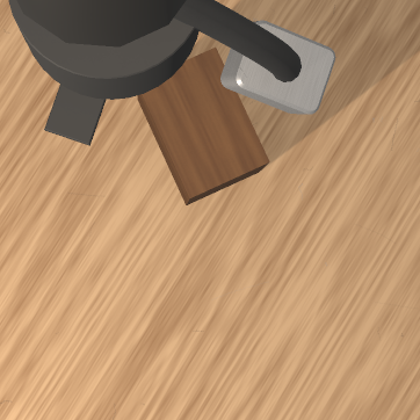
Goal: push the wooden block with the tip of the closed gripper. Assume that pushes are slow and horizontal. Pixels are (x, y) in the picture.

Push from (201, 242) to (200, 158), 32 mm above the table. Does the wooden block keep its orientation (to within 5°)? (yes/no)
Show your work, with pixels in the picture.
In the picture, it goes mostly up.
The center of mass is at (200, 129).
The push's line passes through the center of mass.
Pushing up, through the center of mass, slides it with almost no turn.
Answer: yes
